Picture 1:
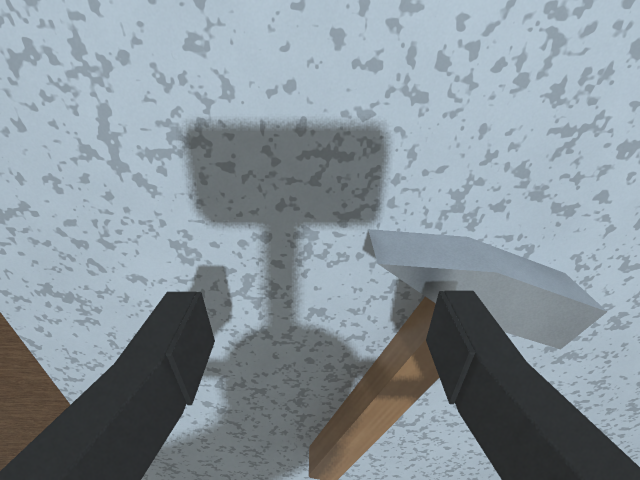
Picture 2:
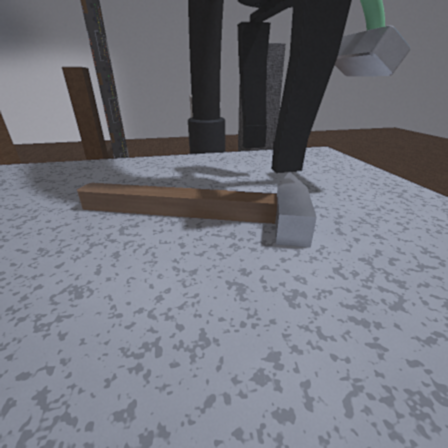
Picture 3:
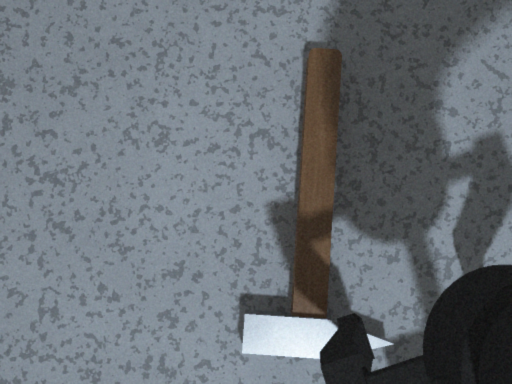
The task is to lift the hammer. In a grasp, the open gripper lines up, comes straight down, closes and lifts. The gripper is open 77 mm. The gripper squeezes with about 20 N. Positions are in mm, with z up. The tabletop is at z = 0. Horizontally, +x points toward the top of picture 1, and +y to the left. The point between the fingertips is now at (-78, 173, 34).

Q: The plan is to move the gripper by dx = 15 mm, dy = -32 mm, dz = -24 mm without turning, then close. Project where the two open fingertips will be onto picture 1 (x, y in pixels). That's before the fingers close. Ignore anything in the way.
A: (302, 242) and (501, 242)

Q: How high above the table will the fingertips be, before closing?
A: 10 mm

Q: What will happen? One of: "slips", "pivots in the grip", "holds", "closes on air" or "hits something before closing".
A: hits something before closing

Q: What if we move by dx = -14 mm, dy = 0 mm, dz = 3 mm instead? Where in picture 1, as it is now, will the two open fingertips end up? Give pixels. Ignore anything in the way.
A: (214, 350) and (426, 349)

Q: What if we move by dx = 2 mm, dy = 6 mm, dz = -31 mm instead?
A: (215, 260) and (395, 259)
